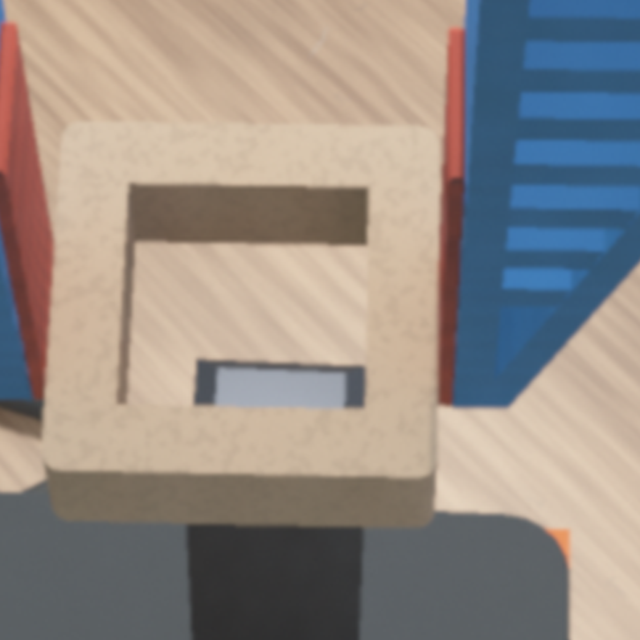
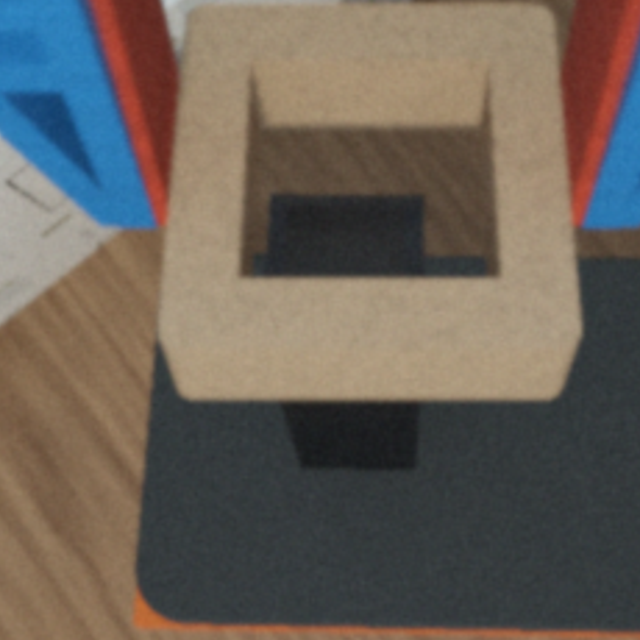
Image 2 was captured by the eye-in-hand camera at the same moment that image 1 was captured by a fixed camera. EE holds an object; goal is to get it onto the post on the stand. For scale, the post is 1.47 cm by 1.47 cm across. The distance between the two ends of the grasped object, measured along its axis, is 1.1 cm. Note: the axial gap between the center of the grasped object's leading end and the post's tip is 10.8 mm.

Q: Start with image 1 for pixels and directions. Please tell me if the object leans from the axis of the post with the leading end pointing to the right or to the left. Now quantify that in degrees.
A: 1 degree right

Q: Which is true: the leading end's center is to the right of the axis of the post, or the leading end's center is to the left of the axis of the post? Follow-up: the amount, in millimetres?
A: 2.4 mm left

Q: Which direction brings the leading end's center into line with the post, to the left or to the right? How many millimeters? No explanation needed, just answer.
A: 2.4 mm right

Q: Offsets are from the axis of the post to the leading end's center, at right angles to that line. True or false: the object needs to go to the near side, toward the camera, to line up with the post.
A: True

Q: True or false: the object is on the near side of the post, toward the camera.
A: False

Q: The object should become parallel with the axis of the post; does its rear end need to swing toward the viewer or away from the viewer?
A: Away

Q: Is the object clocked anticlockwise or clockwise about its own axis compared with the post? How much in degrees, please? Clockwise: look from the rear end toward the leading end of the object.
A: 1 degree anticlockwise

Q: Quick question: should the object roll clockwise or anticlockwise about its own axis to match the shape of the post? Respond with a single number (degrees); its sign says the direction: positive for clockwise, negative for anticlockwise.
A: 1
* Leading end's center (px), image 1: [248, 350]
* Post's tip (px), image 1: [278, 426]
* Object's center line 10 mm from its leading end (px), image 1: [244, 296]
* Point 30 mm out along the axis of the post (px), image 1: [278, 230]
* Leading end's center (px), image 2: [369, 226]
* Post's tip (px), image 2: [344, 261]
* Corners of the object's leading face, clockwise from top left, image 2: [200, 75], [538, 75], [564, 400], [174, 400]
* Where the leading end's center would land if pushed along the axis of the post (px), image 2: [371, 269]
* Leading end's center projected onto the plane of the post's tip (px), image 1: [249, 417]

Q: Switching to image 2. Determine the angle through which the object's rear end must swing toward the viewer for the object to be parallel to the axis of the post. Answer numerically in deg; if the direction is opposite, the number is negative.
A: 6

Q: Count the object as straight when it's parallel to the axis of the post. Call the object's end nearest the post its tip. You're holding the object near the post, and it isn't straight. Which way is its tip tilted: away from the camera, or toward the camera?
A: toward
